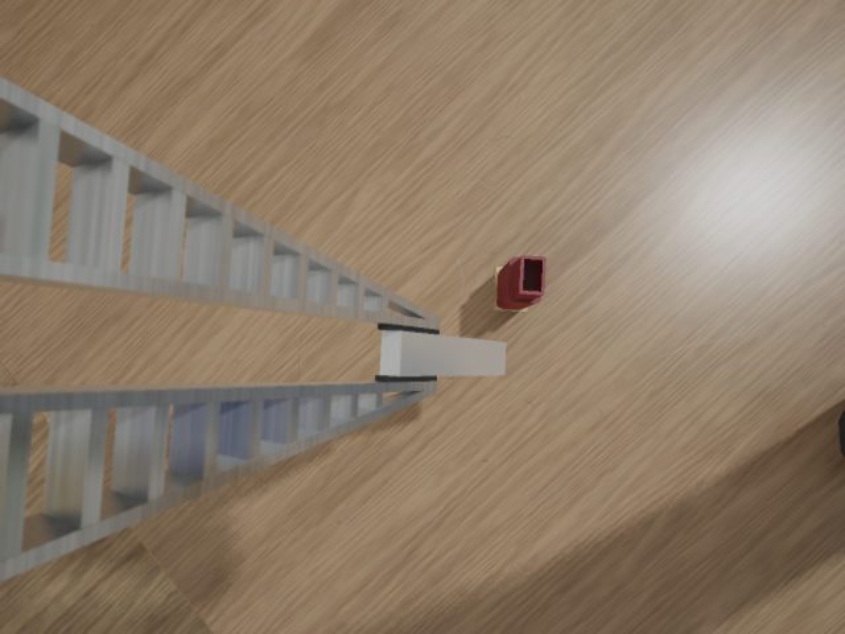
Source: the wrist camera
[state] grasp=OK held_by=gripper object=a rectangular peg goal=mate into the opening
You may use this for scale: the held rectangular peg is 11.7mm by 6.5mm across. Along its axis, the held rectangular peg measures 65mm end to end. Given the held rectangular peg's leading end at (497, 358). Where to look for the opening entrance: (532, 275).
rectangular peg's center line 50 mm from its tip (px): (421, 354)
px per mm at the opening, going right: 2.5

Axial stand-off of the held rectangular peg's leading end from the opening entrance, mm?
Hard to tell when looking along the axis: roughly 7 to 32 mm. A side view would help.
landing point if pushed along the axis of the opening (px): (489, 357)

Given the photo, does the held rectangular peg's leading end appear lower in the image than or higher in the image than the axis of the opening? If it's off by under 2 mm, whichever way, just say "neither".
lower

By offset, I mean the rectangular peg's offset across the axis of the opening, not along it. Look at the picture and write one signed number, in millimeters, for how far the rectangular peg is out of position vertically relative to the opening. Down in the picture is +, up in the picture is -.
+32.8 mm

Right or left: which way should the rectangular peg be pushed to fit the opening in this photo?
It should be pushed to the right.

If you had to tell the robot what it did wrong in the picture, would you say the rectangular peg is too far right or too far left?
I'd say it's too far left.

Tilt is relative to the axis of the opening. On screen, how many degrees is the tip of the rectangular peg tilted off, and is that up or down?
2°, down

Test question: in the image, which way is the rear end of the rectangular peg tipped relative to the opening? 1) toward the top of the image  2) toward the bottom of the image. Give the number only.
1

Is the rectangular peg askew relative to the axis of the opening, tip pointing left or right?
right

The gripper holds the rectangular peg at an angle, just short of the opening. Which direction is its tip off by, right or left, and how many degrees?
Right, 33 degrees
